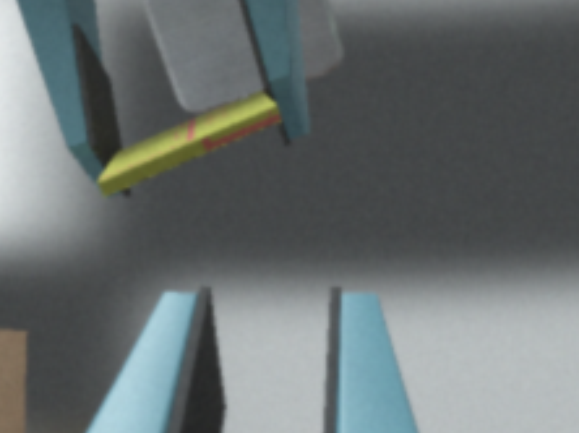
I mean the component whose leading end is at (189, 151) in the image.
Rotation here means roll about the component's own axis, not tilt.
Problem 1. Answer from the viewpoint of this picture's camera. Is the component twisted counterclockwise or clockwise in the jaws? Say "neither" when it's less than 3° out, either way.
Counterclockwise
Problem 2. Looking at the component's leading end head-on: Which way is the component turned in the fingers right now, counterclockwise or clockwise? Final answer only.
Counterclockwise
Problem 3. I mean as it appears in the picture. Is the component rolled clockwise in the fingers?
No
